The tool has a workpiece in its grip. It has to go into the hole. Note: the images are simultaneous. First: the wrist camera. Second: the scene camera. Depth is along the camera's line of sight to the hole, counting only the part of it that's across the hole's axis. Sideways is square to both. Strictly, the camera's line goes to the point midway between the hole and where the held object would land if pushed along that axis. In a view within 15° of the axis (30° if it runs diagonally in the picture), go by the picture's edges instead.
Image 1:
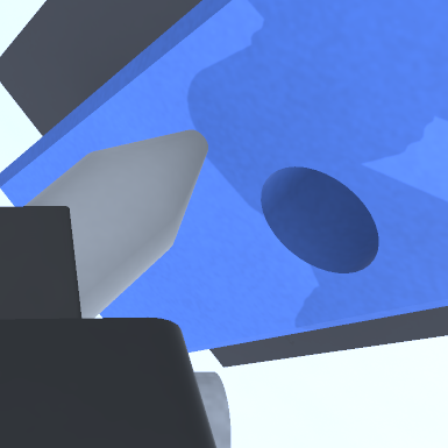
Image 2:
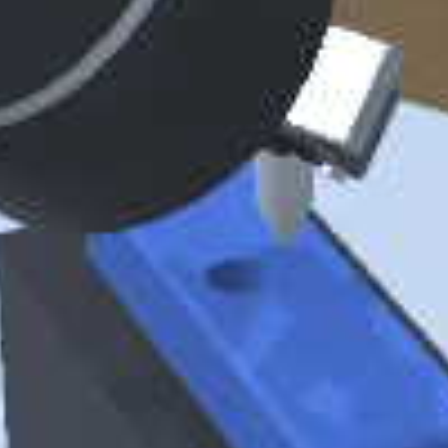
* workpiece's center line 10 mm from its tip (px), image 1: [121, 207]
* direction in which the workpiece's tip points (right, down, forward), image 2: [0.05, 0.89, 0.44]
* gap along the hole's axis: 1.7 mm
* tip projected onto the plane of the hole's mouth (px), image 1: [207, 132]
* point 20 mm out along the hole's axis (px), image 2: [234, 178]
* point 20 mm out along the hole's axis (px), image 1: [167, 371]

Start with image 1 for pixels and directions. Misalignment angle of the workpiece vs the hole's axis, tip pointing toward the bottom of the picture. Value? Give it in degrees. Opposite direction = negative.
0

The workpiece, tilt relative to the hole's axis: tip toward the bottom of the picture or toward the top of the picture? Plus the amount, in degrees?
0°
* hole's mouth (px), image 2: [236, 276]

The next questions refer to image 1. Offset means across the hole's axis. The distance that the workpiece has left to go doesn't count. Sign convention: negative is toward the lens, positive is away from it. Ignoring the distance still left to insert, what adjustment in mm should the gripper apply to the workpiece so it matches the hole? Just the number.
-1.7

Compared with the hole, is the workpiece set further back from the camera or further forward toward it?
Further back
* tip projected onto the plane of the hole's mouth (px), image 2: [285, 249]
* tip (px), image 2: [285, 241]
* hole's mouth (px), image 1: [316, 221]
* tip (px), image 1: [196, 142]
